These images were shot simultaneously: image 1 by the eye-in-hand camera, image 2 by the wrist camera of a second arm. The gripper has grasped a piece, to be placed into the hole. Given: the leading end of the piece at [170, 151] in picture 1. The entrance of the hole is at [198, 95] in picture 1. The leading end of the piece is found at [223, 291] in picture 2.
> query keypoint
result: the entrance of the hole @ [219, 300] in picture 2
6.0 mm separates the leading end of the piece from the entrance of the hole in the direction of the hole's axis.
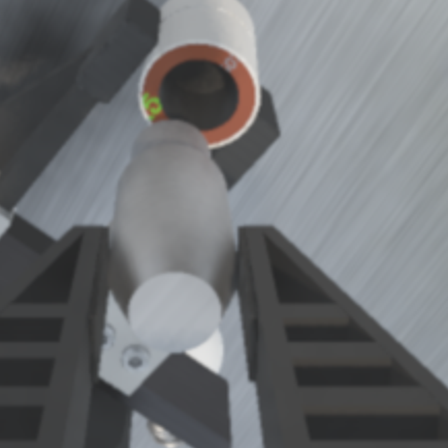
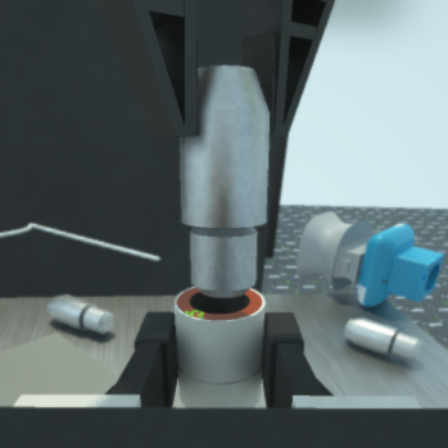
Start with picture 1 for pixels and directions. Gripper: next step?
Tilt the piece's tail end 4° left and 6° to the far side, pivoting on its tip. Shift the piece 3.8 mm right and 7.4 mm to the near side. Then push it straight in.
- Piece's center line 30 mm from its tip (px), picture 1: [173, 260]
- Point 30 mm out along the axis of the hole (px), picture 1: [191, 204]
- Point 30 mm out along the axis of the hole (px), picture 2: [218, 161]
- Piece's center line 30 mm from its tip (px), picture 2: [224, 132]
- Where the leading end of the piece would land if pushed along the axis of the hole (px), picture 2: [223, 317]
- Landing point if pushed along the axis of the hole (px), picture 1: [172, 132]

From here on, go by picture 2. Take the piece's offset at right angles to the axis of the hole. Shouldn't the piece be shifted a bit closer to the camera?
No
